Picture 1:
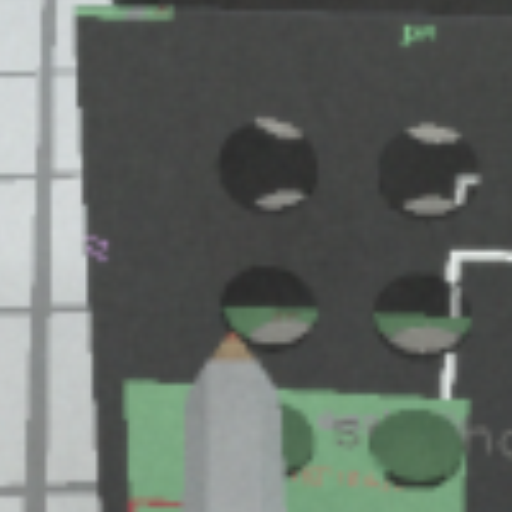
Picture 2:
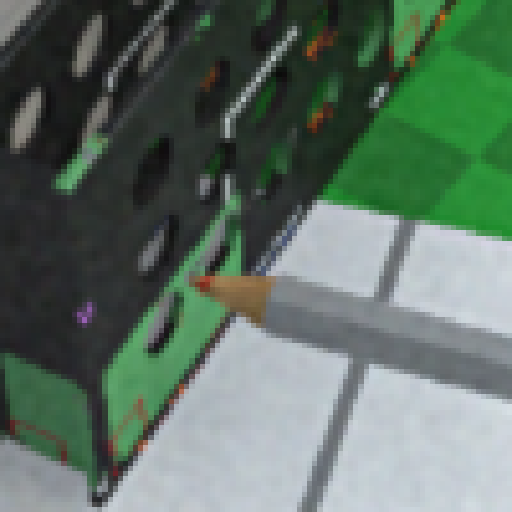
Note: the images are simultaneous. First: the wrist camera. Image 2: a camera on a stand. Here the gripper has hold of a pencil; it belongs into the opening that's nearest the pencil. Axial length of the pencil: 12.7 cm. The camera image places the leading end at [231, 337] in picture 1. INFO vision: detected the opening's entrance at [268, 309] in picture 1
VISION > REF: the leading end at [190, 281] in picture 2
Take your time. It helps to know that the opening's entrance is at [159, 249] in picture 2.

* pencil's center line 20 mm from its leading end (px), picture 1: [233, 440]
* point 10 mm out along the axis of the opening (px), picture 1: [255, 356]
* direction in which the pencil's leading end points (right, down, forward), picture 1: [0.04, -0.50, 0.87]
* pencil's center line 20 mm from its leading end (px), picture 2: [334, 320]
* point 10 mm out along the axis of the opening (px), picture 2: [224, 276]
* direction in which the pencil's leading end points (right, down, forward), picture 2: [-0.95, -0.22, 0.22]
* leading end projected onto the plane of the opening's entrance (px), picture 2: [148, 263]
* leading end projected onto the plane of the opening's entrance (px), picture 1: [240, 307]

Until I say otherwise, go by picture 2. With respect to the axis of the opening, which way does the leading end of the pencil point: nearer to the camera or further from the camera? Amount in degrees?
nearer, 5 degrees

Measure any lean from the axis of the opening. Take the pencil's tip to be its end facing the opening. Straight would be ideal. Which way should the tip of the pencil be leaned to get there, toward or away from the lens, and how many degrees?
Away from the lens, 5°

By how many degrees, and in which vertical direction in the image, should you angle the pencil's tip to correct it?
7° up

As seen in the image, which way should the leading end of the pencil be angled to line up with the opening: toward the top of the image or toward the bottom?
top

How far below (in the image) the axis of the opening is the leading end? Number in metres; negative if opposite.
0.002

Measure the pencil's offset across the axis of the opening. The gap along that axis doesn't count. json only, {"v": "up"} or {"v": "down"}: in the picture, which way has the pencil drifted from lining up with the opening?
{"v": "down"}

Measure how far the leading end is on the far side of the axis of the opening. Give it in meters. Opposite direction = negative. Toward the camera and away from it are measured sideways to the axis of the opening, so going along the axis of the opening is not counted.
-0.002

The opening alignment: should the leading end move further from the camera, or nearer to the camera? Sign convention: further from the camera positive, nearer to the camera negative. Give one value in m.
0.002
